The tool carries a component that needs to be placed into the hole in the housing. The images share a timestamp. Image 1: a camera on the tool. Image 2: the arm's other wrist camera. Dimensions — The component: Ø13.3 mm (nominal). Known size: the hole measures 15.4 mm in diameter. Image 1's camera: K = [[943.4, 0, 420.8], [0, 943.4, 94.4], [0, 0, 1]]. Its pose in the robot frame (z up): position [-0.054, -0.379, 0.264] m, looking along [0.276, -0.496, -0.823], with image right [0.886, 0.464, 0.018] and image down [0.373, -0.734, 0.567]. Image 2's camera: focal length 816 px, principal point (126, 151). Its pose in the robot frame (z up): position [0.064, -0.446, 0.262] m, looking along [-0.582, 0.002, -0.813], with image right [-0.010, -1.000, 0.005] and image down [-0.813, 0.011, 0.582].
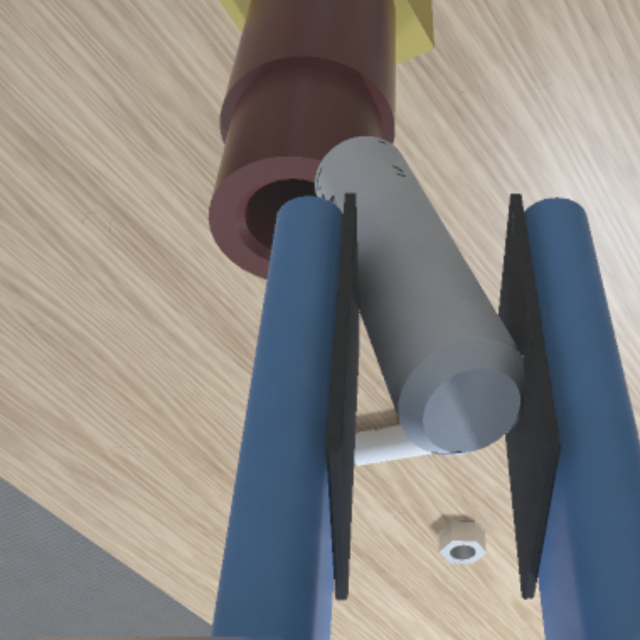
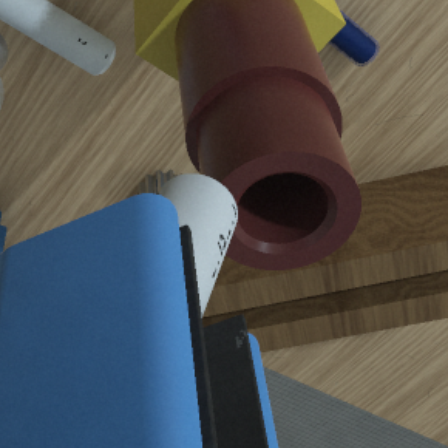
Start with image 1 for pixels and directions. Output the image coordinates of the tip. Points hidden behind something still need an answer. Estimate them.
(359, 174)
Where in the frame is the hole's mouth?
(295, 223)
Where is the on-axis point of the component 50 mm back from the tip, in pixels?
(466, 399)
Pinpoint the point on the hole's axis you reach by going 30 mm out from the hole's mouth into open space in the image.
(272, 388)
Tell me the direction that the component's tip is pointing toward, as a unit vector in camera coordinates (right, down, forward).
[-0.26, -0.35, 0.90]
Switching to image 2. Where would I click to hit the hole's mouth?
(283, 214)
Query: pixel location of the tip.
(199, 203)
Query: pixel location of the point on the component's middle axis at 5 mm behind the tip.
(192, 220)
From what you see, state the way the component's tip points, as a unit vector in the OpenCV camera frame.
[0.31, -0.46, 0.83]
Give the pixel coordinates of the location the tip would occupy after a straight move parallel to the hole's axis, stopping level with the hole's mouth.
(198, 197)
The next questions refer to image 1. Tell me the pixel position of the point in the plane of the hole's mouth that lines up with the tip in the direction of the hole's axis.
(359, 166)
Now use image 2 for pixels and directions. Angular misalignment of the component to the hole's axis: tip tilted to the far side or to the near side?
Far side
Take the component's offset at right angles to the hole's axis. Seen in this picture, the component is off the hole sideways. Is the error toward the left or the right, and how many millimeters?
Toward the left, 13.1 mm
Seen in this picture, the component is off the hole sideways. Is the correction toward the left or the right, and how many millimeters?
Toward the right, 13.1 mm
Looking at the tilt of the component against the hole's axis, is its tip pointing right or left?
Right
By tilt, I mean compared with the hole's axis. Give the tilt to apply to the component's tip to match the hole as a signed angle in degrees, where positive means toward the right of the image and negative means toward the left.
-16°
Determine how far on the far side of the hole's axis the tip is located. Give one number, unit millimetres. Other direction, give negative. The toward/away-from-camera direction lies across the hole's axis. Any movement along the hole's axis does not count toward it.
-6.8
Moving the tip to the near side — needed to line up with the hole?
No
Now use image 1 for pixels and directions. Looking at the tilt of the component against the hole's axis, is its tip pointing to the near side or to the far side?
Far side
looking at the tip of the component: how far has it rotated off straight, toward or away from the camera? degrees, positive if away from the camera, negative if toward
+15°
